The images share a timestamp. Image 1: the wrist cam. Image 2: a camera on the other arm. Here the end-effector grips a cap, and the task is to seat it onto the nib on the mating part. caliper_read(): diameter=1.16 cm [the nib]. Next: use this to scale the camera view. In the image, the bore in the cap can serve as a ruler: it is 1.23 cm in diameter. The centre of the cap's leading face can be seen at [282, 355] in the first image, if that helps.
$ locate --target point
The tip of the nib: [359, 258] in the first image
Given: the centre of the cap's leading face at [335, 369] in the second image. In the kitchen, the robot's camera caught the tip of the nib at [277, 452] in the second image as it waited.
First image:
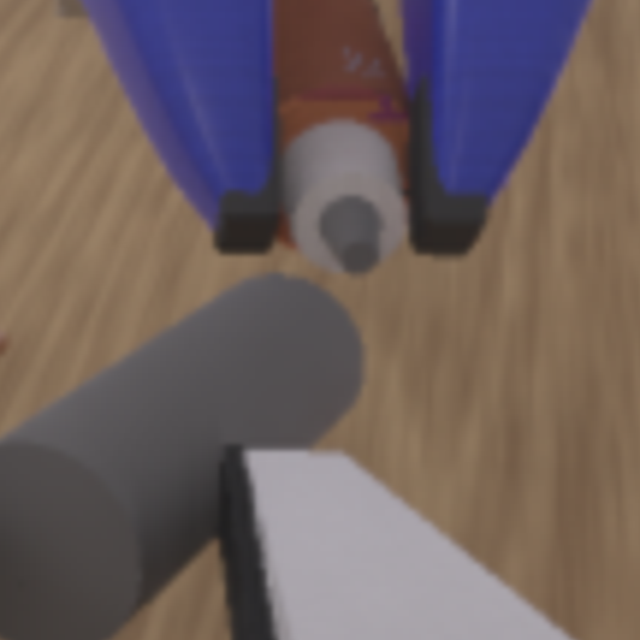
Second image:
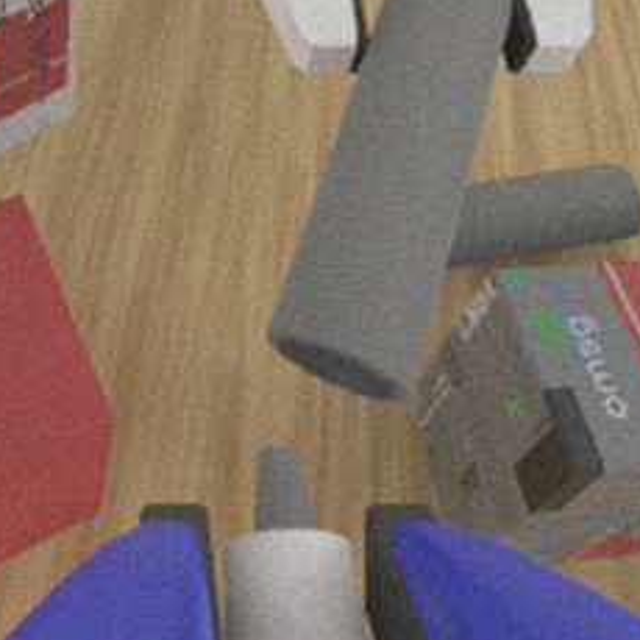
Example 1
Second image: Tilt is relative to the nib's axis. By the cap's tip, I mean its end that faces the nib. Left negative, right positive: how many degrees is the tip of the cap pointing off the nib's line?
-26.5°
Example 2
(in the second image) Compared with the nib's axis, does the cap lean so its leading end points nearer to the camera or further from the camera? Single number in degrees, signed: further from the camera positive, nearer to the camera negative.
8.1
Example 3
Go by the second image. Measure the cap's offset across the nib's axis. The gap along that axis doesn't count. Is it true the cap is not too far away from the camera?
No
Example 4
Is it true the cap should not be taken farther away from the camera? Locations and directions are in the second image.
Yes
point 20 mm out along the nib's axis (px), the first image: [389, 371]
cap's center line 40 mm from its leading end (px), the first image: [88, 508]
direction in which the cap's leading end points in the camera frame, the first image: [0.50, -0.25, 0.83]
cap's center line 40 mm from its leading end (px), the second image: [434, 44]
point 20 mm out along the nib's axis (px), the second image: [256, 243]
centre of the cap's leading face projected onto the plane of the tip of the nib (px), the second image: [350, 472]
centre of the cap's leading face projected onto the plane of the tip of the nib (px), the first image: [273, 305]
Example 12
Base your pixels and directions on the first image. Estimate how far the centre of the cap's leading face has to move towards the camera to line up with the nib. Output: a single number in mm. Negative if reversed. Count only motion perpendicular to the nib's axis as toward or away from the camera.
3.0
